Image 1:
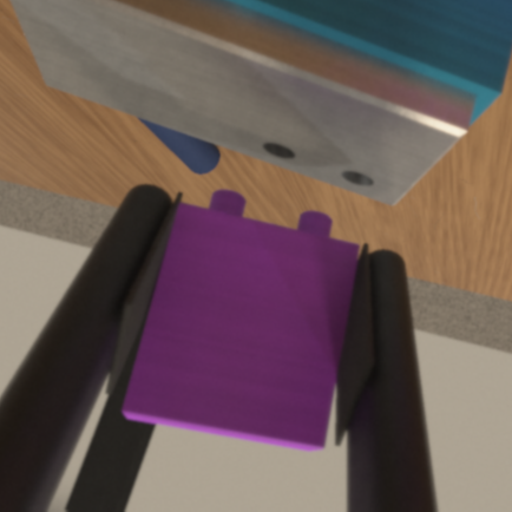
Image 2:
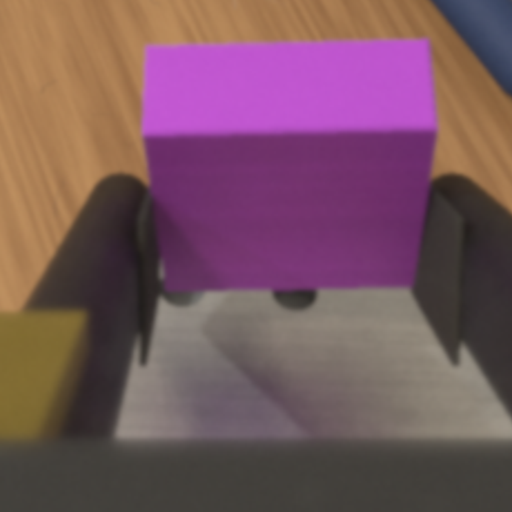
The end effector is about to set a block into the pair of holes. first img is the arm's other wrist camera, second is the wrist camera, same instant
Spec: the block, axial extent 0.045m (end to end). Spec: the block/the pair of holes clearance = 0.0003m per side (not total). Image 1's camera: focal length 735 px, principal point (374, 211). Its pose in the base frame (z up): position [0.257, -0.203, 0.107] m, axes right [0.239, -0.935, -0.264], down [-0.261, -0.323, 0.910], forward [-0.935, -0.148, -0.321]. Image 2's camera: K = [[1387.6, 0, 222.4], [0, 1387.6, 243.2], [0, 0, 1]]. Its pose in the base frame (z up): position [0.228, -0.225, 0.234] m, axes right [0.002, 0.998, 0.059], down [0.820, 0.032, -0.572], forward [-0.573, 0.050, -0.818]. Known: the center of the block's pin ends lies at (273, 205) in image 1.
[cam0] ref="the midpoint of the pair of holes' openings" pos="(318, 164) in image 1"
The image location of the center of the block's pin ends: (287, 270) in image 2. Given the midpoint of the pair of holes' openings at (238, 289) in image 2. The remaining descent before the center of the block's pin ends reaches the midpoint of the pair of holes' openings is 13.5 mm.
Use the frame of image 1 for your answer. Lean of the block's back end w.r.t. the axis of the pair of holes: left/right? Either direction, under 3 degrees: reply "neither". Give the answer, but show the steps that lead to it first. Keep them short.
Tip at (273, 205)
30 mm back along its center line: (240, 353)
If it were straight, that would be at (224, 350)
The difference has a component of 16.1 px right
At about 5.38 px/mm, that's 16.1 / 5.38 = 3.0 mm
Its back end leans asin(3.0 / 30) = 6° that way, so its tip points left
Answer: right

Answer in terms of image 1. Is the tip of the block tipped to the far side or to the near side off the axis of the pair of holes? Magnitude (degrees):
far side, 3 degrees

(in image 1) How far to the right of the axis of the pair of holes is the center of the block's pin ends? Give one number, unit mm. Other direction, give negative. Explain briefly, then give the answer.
Tip at (273, 205), pair of holes at (318, 164)
Gap along the axis ≈ 13.5 mm
Pushed straight in, it lands at (293, 146)
Its miss has a component of 29.2 px left
Scale that way ≈ 4.77 px/mm
Offset = 29.2 / 4.77 = 6.1 mm
Answer: -6.1

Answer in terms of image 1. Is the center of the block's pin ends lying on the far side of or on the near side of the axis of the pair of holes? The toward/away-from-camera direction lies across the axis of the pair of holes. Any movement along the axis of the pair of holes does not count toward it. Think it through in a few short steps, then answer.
Image 1: tip at (273, 205), pair of holes at (318, 164)
Image 2: tip at (287, 270), pair of holes at (238, 289)
Let g be the gap along the axis, d the offset away from image 1's camera, and s the offset to the right in image 1
s ≈ -6.1 mm
In image 1 it looks 10.6 mm out along the axis: 0.93 g + 0.36 d + 0.01 s = 10.6
In image 2 it looks 3.7 mm out along the axis: 0.55 g + 0.83 d - 0.13 s = 3.7
Solving: g = 13.6 mm, d = -5.5 mm
Answer: near side
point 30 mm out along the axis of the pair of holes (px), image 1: (275, 297)
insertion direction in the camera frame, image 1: [0.26, -0.91, 0.32]
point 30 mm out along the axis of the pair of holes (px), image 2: (253, 172)
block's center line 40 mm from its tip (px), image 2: (288, 108)
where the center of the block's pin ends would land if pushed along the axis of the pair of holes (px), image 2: (279, 318)

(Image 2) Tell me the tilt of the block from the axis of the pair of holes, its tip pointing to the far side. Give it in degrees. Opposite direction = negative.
4

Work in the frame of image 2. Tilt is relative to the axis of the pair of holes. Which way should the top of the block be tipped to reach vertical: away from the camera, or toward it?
away
